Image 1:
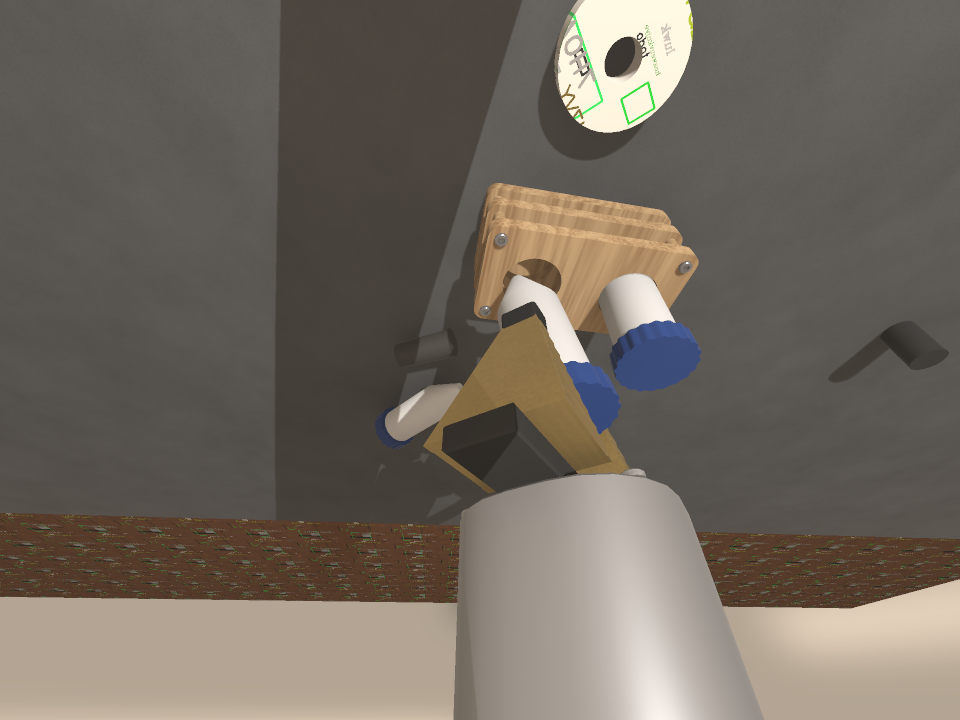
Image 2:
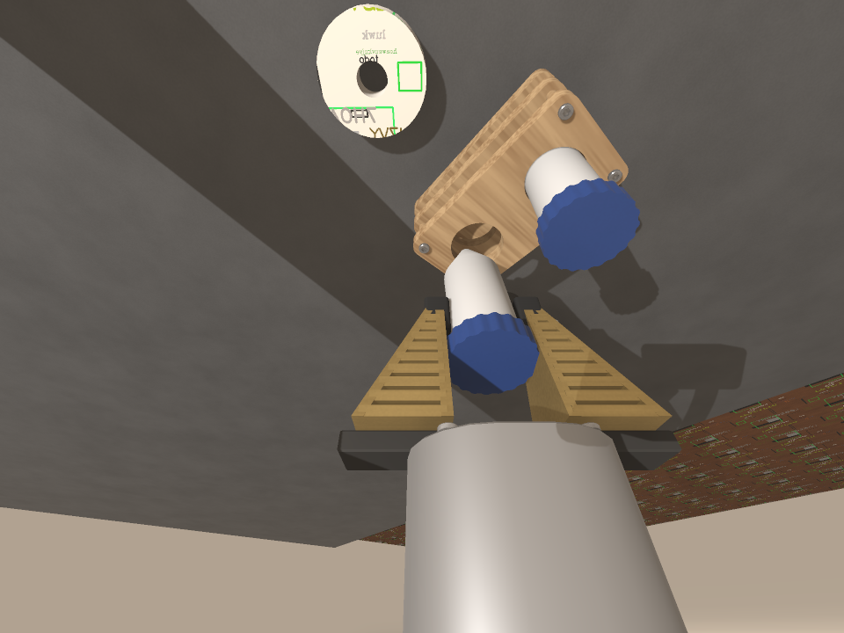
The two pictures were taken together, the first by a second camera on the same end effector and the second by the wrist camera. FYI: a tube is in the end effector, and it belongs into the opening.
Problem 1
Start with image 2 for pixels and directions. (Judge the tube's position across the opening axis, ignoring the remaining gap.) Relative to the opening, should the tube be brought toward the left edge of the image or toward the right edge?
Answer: It should be brought toward the right edge.
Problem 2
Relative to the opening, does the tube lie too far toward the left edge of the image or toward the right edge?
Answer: It lies too far toward the left edge.
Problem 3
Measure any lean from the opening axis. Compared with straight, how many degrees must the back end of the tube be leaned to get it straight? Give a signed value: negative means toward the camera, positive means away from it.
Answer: +7°
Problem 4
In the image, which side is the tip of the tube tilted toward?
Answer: Left
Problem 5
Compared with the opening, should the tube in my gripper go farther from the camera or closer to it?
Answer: It should go closer to the camera.
